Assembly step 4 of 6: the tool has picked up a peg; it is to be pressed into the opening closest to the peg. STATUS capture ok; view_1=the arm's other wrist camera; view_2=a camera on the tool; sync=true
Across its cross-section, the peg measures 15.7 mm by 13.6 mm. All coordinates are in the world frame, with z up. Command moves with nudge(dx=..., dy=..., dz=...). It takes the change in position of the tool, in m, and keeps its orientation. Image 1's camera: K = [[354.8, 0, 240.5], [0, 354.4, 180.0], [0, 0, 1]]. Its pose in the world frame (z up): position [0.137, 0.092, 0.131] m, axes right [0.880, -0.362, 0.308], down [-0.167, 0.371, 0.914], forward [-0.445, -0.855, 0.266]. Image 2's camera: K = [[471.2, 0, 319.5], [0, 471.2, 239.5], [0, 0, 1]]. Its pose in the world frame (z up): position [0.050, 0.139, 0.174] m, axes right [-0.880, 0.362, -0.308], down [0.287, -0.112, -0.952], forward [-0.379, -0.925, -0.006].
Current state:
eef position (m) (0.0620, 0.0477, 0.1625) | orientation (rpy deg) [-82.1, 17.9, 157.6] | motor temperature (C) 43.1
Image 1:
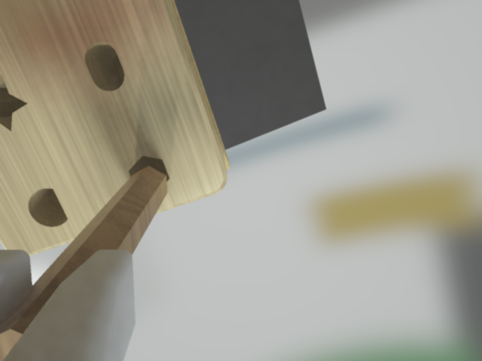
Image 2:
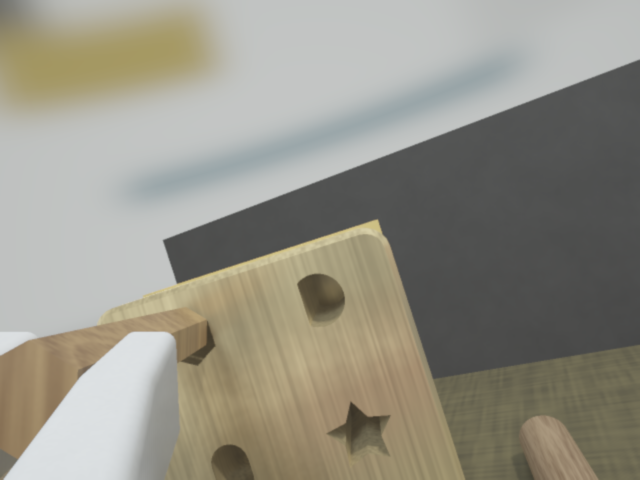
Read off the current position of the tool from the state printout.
(0.0620, 0.0477, 0.1625)
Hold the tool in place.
nudge(dx=0.0000, dy=0.0000, dz=0.0000)
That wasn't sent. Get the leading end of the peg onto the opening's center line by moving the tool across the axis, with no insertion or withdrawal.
nudge(dx=0.0003, dy=-0.0001, dz=-0.0033)
